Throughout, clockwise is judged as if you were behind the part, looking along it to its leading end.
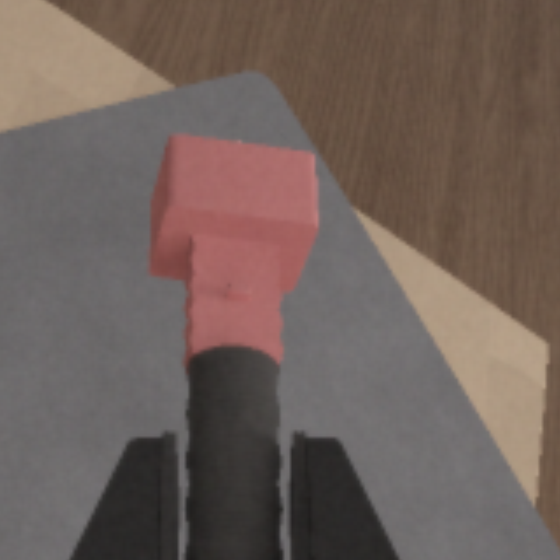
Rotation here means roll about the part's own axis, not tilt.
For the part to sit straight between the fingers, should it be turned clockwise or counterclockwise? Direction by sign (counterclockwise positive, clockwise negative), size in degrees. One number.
+12
